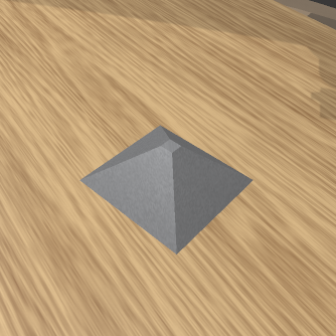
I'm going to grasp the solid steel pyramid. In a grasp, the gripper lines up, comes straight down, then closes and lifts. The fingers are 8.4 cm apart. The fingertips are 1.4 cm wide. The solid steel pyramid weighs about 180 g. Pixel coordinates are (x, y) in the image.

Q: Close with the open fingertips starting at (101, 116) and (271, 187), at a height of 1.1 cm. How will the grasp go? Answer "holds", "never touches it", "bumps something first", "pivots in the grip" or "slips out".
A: slips out
